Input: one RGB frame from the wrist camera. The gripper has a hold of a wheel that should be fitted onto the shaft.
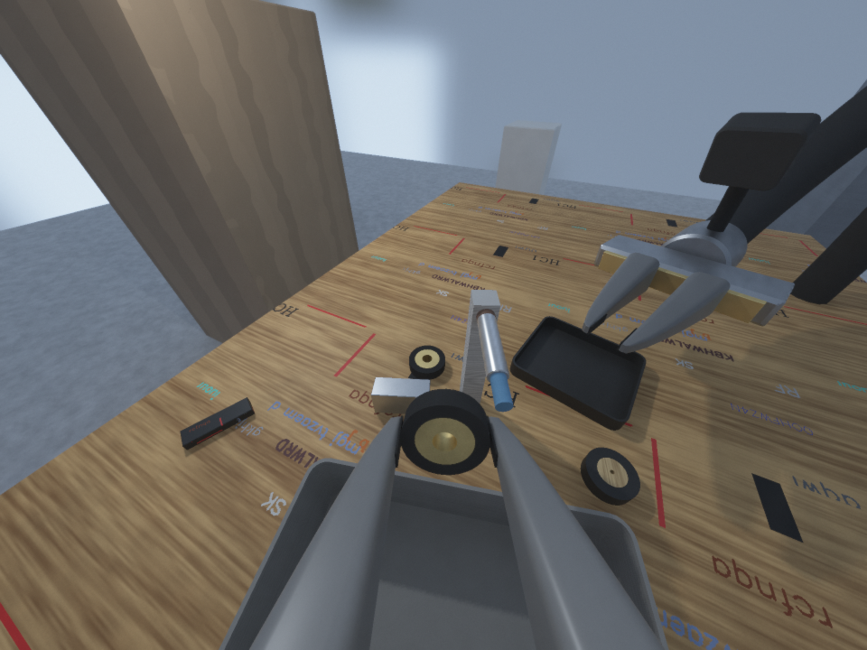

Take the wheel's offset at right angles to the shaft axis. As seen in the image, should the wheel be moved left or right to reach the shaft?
Right
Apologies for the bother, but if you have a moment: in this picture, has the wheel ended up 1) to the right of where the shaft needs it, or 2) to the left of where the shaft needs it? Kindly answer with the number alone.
2
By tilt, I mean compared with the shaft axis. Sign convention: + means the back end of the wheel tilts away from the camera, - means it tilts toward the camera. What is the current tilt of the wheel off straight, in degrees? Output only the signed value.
-20
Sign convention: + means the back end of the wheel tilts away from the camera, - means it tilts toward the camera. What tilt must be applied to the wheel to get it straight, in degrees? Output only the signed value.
+20
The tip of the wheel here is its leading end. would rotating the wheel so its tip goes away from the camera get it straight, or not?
no
